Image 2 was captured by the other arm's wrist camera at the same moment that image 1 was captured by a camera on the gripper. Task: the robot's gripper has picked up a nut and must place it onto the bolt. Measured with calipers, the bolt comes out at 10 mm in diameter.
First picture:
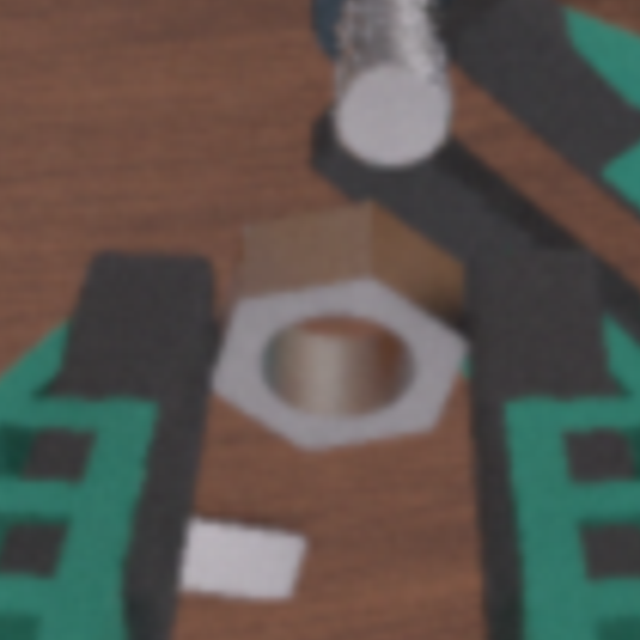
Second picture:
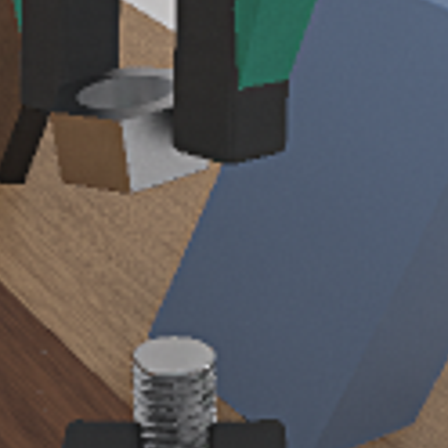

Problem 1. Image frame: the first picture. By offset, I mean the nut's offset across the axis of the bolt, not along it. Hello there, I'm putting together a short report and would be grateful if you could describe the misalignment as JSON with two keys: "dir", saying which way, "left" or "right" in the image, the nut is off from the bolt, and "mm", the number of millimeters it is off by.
{"dir": "left", "mm": 3.8}
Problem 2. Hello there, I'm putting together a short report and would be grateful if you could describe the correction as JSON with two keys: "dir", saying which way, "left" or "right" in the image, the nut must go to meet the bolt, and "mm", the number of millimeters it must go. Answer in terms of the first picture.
{"dir": "right", "mm": 3.8}
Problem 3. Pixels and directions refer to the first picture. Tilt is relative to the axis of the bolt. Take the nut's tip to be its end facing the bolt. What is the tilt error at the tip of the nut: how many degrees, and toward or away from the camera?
8° toward the camera
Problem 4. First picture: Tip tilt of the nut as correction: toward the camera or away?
As correction, the tip should be tilted 8° away from the camera.
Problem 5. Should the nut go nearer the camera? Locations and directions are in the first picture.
Yes
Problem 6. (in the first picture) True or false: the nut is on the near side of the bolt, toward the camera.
False
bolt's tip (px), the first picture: [392, 119]
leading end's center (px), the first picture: [340, 288]
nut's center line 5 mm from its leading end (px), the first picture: [338, 334]
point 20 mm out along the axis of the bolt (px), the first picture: [393, 247]
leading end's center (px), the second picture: [136, 161]
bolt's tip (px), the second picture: [173, 353]
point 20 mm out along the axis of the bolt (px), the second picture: [169, 196]
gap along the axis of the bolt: 23.6 mm
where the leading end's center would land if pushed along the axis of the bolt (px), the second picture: [142, 346]
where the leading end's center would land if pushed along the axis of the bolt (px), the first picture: [346, 132]
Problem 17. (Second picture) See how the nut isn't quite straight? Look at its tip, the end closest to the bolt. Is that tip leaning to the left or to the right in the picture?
Right
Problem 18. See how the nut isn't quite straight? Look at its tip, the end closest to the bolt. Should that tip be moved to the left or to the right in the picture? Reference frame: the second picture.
Left
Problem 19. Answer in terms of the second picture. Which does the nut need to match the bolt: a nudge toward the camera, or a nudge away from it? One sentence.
It needs a nudge toward the camera.
